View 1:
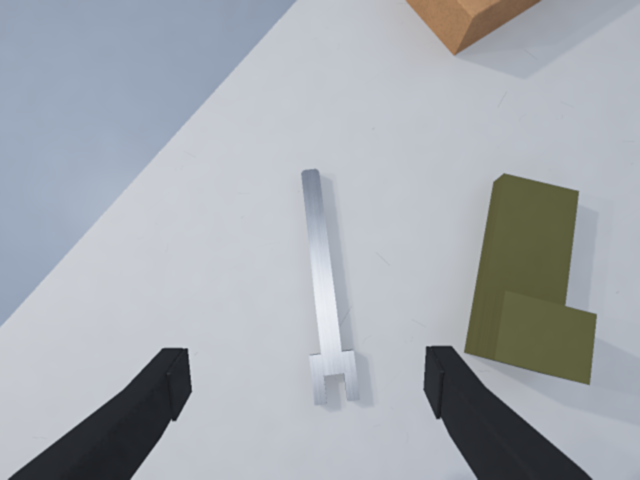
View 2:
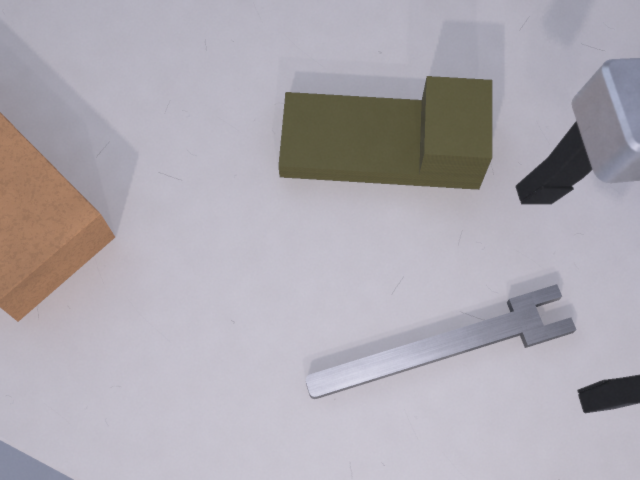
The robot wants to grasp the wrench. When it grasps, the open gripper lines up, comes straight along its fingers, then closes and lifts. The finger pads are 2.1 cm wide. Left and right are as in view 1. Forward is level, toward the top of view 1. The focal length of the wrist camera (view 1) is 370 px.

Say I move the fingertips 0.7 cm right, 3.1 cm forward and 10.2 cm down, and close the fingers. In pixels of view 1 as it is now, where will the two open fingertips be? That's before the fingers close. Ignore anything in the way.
(254, 305) and (393, 304)

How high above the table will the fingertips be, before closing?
1.0 cm

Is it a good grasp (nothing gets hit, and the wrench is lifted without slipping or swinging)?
Yes

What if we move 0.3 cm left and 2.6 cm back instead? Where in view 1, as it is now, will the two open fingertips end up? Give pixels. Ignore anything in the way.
(177, 438) and (419, 436)

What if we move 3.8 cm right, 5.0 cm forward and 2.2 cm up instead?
(278, 241) and (529, 239)

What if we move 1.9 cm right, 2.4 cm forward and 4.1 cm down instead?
(254, 312) and (435, 310)

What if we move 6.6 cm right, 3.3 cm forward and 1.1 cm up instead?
(348, 288) and (588, 286)

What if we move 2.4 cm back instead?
(186, 431) and (427, 429)

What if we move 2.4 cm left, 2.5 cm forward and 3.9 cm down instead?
(174, 311) and (357, 310)

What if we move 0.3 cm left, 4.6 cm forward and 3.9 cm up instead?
(151, 243) and (438, 240)

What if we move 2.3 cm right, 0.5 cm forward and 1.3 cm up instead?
(239, 361) and (492, 359)
